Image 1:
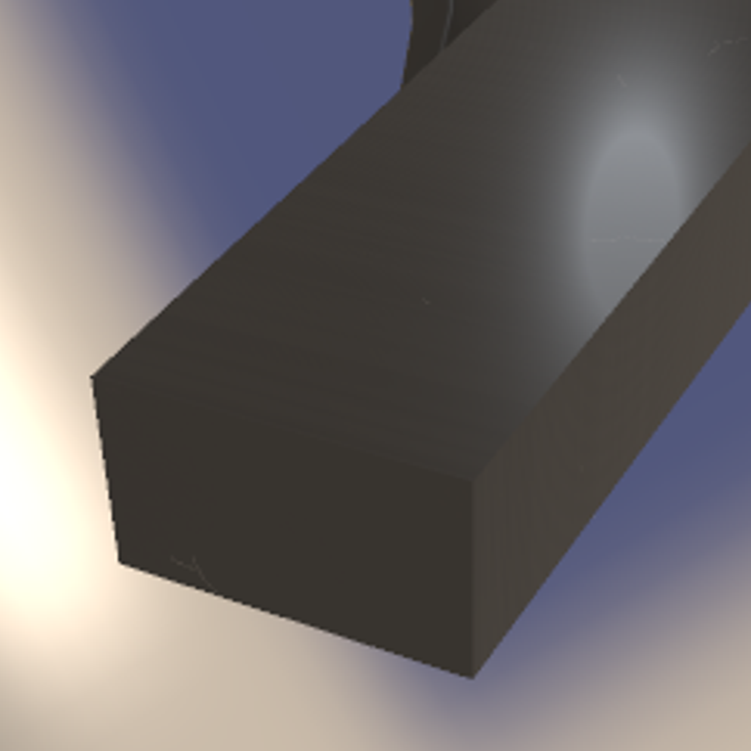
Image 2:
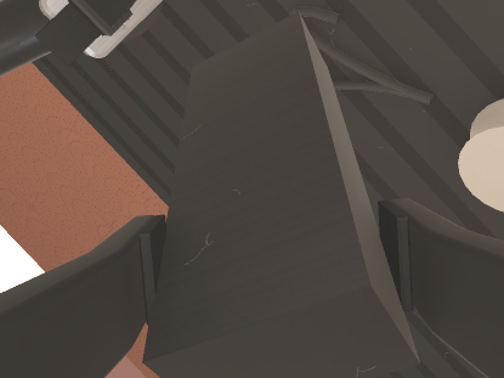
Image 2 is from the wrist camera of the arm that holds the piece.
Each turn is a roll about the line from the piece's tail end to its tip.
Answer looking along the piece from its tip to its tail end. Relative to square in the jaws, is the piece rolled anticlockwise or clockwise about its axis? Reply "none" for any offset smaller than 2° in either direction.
clockwise

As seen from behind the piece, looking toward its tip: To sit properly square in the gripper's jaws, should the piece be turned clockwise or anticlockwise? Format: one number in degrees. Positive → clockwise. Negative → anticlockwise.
+24.2

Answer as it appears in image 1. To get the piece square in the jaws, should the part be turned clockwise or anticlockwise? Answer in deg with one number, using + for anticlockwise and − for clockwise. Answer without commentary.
+24.2

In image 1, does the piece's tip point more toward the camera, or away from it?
toward

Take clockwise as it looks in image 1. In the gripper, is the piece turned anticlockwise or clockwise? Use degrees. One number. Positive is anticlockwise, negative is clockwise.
-24.2
